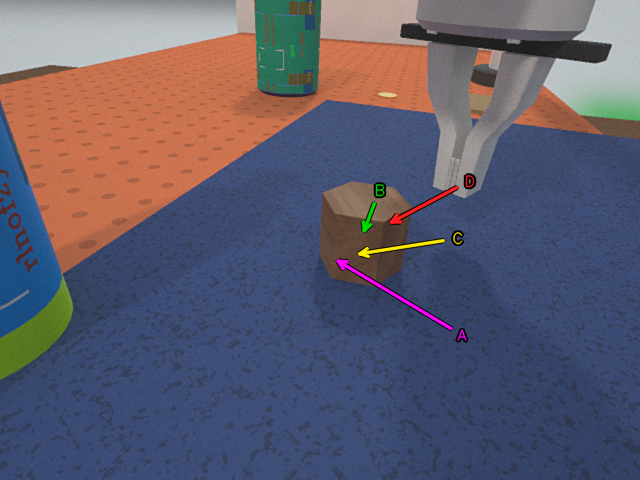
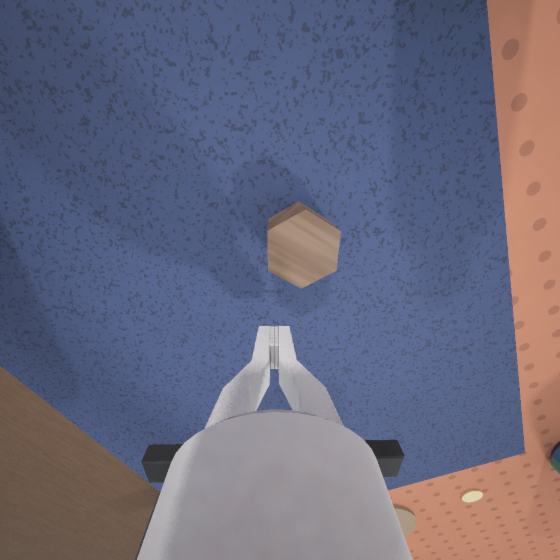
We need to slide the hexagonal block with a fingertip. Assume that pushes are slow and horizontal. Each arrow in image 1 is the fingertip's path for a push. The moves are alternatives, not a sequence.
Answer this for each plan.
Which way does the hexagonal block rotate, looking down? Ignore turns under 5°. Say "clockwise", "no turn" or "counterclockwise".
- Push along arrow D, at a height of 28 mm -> clockwise
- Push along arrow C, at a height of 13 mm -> clockwise
